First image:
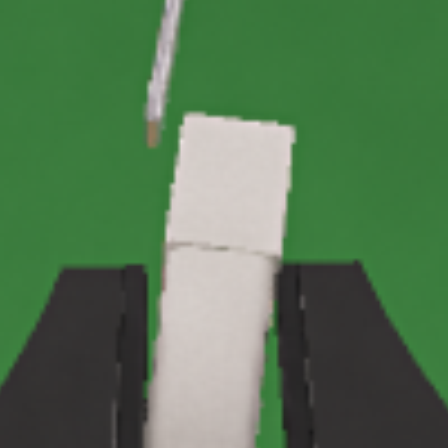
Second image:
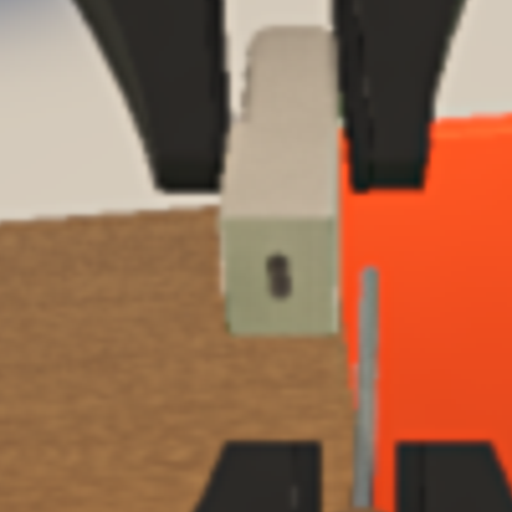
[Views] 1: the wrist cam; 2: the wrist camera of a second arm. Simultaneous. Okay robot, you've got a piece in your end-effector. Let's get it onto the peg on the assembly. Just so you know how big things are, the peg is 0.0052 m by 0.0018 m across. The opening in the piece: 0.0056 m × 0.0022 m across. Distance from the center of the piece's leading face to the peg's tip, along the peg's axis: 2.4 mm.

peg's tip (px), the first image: (151, 134)
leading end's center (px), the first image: (233, 165)
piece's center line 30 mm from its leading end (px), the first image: (203, 406)
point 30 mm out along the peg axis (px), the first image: (109, 375)
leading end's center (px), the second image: (279, 277)
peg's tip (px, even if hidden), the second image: (370, 286)
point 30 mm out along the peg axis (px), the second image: (375, 133)
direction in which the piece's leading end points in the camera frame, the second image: [-0.02, 0.68, -0.73]
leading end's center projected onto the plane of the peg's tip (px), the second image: (277, 291)
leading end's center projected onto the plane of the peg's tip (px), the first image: (235, 147)

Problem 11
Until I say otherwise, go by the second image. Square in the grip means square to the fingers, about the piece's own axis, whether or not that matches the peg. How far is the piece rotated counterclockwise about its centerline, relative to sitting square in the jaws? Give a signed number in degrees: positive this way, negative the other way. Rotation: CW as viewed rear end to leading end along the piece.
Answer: -5

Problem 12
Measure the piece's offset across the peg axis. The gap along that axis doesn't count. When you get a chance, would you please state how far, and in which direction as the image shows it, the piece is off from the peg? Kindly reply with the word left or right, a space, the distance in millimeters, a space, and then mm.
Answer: left 9 mm

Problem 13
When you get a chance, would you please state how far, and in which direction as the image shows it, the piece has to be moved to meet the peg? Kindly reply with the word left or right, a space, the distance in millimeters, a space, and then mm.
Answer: right 9 mm

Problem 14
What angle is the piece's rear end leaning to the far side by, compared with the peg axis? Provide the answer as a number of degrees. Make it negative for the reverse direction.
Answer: -2

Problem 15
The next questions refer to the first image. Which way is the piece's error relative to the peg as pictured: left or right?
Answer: Right

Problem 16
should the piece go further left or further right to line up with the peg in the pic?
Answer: further left
